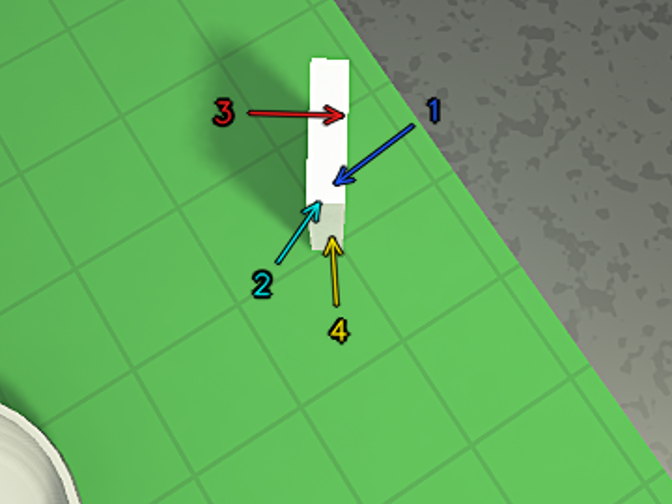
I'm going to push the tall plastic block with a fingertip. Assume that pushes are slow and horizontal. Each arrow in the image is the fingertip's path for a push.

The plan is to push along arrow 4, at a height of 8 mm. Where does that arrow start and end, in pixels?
From (336, 304) to (332, 239)

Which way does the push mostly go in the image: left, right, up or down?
up

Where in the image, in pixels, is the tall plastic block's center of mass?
(328, 165)

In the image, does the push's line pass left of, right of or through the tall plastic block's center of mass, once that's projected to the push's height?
Through it

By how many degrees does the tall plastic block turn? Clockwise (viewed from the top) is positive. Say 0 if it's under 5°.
0
